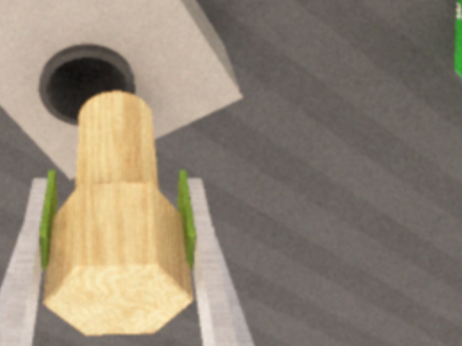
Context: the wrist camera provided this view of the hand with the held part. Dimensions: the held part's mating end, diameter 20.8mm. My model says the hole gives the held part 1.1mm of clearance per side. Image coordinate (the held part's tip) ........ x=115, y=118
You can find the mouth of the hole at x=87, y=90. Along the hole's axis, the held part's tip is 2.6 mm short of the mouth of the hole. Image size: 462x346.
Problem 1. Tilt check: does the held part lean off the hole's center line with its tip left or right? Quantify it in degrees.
right, 1.7°
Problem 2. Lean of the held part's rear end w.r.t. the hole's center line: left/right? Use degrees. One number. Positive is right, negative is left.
-1.7
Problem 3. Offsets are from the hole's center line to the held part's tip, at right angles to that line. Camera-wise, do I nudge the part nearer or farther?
nearer
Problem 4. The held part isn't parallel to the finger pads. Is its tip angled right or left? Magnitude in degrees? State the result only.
left, 0.7°
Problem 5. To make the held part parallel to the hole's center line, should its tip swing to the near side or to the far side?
far side
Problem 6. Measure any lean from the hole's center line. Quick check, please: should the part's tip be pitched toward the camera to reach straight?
No
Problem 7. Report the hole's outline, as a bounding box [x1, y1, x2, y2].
[46, 57, 127, 121]
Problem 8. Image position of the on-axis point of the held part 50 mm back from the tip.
x=118, y=292
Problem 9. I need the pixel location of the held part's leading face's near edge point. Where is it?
x=115, y=92
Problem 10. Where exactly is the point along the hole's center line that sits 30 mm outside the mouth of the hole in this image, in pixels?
x=86, y=171
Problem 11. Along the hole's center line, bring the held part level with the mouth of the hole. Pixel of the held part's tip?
x=115, y=112
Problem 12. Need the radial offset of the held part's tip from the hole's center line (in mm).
11.6 mm
